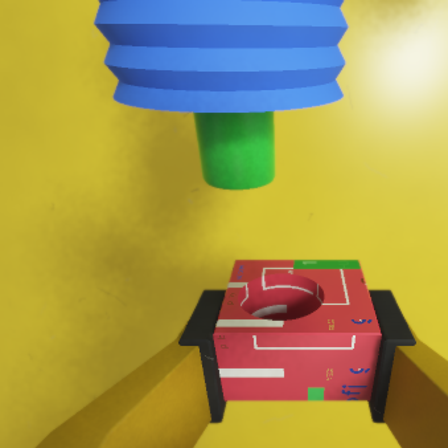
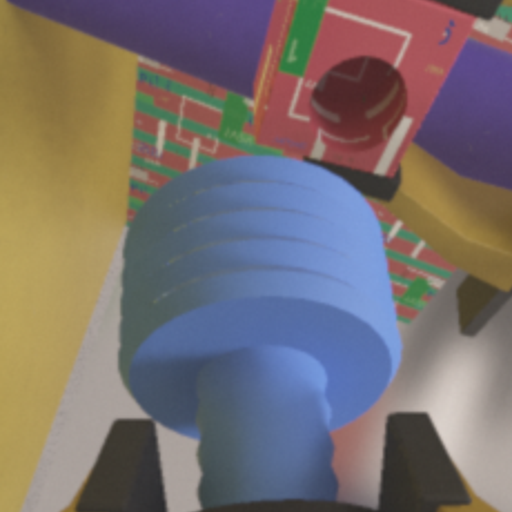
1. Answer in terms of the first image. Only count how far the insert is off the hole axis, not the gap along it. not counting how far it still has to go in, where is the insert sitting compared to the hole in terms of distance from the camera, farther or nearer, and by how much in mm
farther, 23.2 mm
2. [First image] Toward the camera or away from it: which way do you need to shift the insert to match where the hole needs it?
Toward
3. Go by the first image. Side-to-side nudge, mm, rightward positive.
8.9 mm
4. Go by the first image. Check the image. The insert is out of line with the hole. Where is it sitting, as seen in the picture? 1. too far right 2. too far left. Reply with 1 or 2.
2
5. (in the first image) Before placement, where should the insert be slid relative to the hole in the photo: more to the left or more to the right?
It should be slid more to the right.
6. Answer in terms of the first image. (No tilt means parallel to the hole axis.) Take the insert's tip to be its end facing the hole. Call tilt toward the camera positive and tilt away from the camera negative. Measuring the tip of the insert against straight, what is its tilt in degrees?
-2.3°
